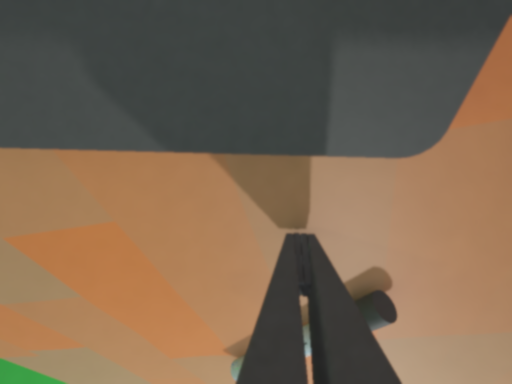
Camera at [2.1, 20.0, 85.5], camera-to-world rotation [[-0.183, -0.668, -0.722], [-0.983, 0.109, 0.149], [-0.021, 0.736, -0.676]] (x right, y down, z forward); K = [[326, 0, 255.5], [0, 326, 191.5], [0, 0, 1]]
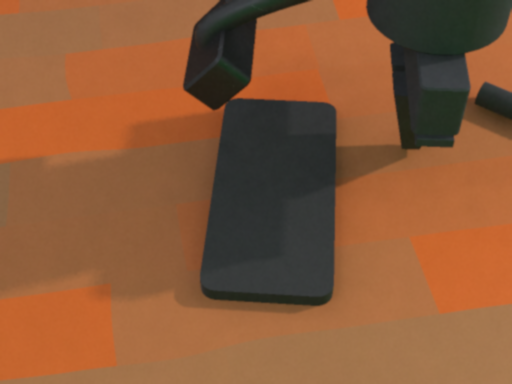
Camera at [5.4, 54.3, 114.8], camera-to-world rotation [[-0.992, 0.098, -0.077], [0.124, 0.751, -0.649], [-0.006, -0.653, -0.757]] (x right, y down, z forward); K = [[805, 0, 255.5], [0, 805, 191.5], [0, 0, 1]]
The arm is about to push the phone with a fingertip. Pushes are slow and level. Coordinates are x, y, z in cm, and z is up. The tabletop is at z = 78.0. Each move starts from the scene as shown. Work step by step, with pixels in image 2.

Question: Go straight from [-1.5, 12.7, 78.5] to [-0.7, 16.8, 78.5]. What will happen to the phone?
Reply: Center of mass: [274, 191]
Path: [283, 72] to [280, 115]
The line of the push goes through the center of mass.
That leaves almost no lever to turn it.
Answer: It slides along with almost no turn.

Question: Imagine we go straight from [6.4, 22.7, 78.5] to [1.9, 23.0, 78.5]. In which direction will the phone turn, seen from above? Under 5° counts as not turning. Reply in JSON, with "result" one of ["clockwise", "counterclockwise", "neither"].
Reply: Center of mass: [274, 191]
Path: [177, 194] to [252, 190]
Looking along the push, its line passes 0.2 cm left of the center of mass.
That leaves almost no lever to turn it.
Answer: {"result": "neither"}

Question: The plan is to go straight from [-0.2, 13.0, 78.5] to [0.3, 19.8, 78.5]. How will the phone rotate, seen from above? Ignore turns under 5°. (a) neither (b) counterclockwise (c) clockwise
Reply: Center of mass: [274, 191]
Path: [265, 77] to [271, 149]
Looking along the push, its line passes 0.1 cm left of the center of mass.
That leaves almost no lever to turn it.
Answer: a

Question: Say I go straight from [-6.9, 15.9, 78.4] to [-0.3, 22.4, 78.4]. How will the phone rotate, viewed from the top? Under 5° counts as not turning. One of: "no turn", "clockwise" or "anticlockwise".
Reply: Center of mass: [274, 191]
Path: [371, 96] to [287, 179]
The line of the push goes through the center of mass.
The fingertip meets that side 56° from head-on, so it slides along it, and the force ends up right of the center of mass.
That turns it counterclockwise.
Answer: anticlockwise

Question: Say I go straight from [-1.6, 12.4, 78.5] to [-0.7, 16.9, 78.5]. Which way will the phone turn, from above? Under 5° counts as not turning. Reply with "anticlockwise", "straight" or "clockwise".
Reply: Center of mass: [274, 191]
Path: [283, 68] to [280, 115]
The line of the push goes through the center of mass.
That leaves almost no lever to turn it.
Answer: straight

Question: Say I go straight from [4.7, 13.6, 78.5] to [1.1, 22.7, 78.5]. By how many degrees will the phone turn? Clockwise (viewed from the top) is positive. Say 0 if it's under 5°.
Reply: Center of mass: [274, 191]
Path: [193, 88] to [264, 185]
Looking along the push, its line passes 0.2 cm right of the center of mass.
The fingertip meets that side 57° from head-on, so it slides along it, and the force ends up left of the center of mass.
That turns it clockwise.
Answer: 11
